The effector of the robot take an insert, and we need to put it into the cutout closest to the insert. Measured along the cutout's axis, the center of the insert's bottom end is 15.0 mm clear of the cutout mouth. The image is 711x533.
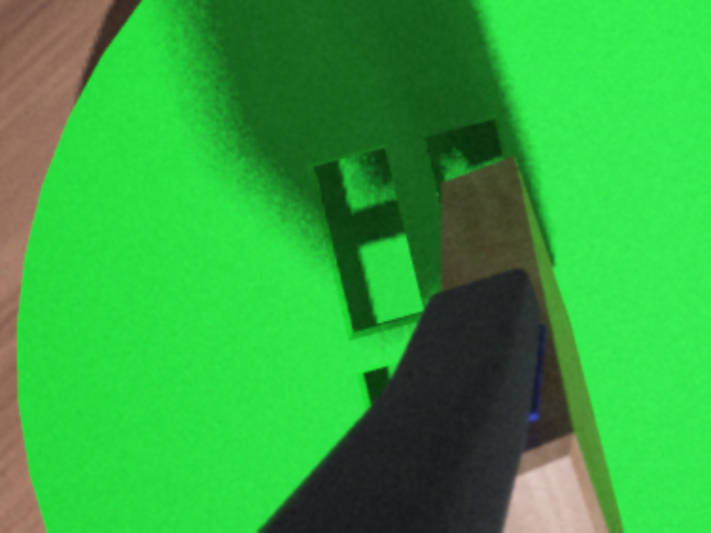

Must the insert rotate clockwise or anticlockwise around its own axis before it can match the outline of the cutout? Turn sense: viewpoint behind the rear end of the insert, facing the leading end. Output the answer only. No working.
Clockwise
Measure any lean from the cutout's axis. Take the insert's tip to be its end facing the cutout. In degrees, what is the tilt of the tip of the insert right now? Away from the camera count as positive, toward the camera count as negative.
-4°
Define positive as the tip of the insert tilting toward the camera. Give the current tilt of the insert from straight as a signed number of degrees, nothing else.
4
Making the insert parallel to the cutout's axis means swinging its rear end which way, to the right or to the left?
Left
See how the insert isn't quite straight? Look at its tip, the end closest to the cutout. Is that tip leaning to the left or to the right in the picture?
Left
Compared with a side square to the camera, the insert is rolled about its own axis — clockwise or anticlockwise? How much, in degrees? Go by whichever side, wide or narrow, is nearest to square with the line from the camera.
10 degrees anticlockwise
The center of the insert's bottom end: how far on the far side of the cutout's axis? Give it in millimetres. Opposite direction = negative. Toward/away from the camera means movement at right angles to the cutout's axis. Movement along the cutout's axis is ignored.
1.8
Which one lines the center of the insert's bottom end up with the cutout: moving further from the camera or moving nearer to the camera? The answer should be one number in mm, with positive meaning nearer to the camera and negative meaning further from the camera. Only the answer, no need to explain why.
1.8
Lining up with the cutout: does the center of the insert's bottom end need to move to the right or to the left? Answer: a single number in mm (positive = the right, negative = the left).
-5.6
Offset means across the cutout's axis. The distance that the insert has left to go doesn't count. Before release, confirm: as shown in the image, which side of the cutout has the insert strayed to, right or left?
Right
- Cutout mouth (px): (478, 211)
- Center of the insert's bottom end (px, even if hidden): (506, 249)
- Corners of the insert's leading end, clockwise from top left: (449, 183), (510, 161), (561, 314), (502, 337)
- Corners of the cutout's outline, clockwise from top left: (423, 138), (494, 120), (533, 284), (463, 304)
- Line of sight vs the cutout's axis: 20 degrees
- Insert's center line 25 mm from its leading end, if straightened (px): (508, 312)
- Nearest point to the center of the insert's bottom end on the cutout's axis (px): (477, 240)
